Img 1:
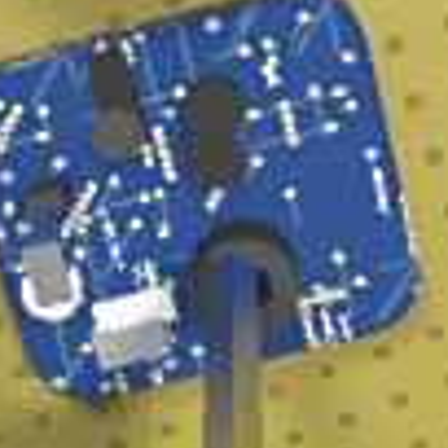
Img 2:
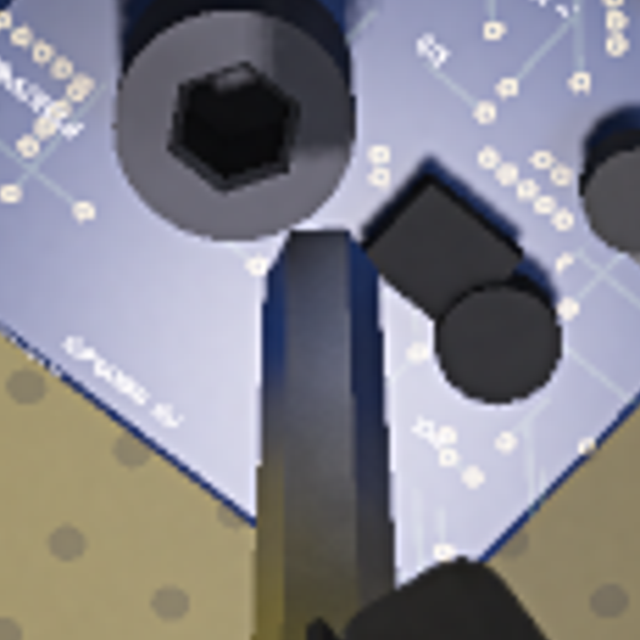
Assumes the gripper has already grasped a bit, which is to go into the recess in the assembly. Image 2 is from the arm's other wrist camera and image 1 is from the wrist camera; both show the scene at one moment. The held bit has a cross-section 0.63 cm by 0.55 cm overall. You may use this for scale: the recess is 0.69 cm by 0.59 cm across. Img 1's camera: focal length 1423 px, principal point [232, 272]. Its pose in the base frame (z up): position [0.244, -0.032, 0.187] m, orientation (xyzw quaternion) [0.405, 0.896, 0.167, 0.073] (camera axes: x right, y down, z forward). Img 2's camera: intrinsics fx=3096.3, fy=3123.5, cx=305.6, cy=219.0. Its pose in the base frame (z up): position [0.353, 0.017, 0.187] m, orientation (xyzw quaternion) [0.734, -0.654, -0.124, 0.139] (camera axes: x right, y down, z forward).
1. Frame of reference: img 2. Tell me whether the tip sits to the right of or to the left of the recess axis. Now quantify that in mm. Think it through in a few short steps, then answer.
Tip at [321, 273], recess at [234, 128]
Gap along the axis ≈ 11.1 mm
Pushed straight in, it lands at [320, 199]
Its miss has a component of 88.4 px right
Scale that way ≈ 17.3 px/mm
Offset = 88.4 / 17.3 = 5.1 mm
Answer: right, 5.1 mm
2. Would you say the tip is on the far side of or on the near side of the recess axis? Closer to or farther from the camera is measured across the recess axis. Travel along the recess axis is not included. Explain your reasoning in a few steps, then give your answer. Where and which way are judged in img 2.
Img 2: tip at [321, 273], recess at [234, 128]
Img 1: tip at [232, 276], recess at [245, 291]
Let g be the gap along the axis, d the offset away from img 2's camera, and s the offset to the right in img 2
s ≈ 5.1 mm
In img 2 it looks 7.5 mm out along the axis: 0.34 g + 0.94 d - 0.04 s = 7.5
In img 1 it looks -1.9 mm out along the axis: 0.37 g - 0.73 d - 0.58 s = -1.9
Solving: g = 11.1 mm, d = 4.2 mm
Answer: far side
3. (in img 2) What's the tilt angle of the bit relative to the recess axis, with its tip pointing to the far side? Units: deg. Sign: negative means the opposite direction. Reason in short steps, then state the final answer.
If it were straight, the bit would be seen about 22° from end-on
It's seen about 22° from end-on
Its rear end leans 22 - 22 = 0°
Answer: 0
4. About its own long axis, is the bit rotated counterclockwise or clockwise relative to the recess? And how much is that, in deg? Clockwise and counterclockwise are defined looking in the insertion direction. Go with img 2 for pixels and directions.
clockwise, 15°
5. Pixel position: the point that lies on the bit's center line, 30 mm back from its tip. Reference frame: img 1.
[232, 386]
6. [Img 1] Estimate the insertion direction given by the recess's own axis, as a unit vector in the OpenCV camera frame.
[0.00, -0.36, 0.93]
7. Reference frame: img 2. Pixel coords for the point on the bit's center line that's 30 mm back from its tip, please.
[324, 523]
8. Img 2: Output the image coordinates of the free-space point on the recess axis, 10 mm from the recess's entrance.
[230, 190]
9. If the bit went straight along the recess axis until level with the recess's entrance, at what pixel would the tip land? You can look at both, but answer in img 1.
[232, 244]
